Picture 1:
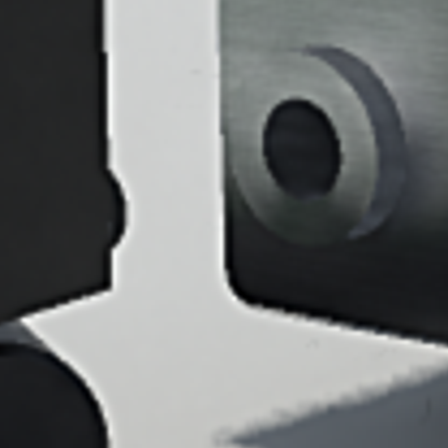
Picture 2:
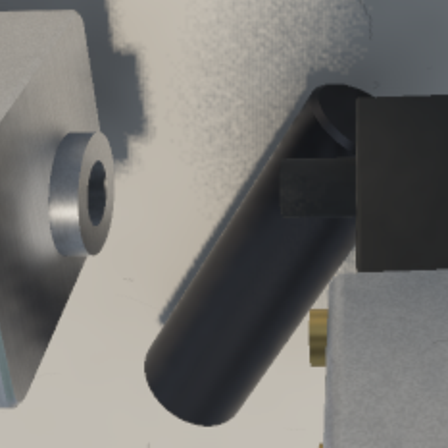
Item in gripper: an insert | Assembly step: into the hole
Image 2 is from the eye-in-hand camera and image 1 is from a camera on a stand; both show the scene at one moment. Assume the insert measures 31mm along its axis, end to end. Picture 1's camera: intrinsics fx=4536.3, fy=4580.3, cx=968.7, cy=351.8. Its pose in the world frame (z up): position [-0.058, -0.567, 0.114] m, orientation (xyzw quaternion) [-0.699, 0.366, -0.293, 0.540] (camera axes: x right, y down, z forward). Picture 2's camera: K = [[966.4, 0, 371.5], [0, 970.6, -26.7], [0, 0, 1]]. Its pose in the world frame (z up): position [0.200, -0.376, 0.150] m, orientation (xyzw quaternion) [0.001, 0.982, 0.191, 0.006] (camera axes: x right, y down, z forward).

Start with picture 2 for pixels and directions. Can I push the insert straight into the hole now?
Yes. It's lined up and straight, so push it straight in.
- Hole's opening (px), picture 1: (301, 149)
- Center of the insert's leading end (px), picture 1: (90, 206)
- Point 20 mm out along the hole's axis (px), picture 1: (149, 187)
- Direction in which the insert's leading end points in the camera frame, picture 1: [0.54, -0.20, 0.82]
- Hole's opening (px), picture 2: (97, 192)
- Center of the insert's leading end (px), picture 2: (282, 188)
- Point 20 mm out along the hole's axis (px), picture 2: (233, 190)
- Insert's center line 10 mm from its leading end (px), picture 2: (351, 187)
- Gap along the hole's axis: 27 mm
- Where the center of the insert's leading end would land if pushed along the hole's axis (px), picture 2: (98, 191)
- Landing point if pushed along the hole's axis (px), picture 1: (301, 153)
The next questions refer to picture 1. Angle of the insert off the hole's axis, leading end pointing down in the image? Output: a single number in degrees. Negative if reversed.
0
